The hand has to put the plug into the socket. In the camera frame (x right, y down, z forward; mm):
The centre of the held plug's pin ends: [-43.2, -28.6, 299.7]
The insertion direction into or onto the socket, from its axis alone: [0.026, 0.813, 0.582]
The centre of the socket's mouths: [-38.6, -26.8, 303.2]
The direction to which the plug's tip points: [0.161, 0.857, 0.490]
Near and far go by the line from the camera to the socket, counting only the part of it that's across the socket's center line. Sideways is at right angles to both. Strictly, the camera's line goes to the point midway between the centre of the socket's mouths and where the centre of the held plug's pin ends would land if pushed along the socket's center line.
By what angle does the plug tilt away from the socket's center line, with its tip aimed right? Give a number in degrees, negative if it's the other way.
7

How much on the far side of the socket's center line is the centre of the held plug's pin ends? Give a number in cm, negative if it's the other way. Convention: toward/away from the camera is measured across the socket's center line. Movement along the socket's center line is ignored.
-0.11

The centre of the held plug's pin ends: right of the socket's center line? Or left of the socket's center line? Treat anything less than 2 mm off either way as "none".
Left

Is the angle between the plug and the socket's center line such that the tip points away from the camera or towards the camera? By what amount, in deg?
Towards, 7 deg
